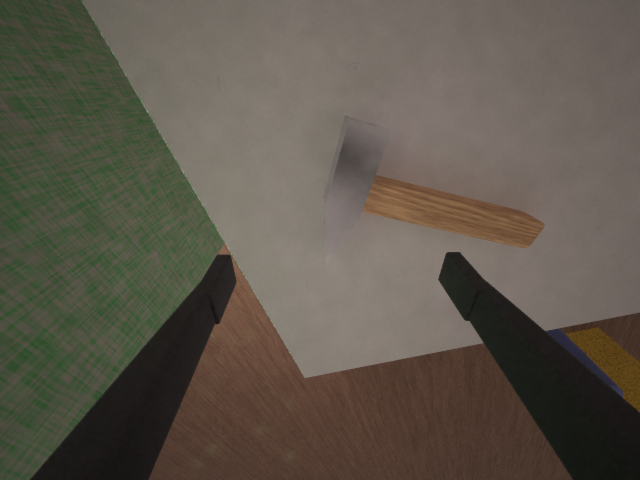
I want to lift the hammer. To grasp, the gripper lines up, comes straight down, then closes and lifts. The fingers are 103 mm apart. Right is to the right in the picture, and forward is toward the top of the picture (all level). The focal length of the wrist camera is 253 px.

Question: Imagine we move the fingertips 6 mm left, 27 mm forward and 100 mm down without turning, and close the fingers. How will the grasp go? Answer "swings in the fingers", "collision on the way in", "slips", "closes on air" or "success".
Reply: success
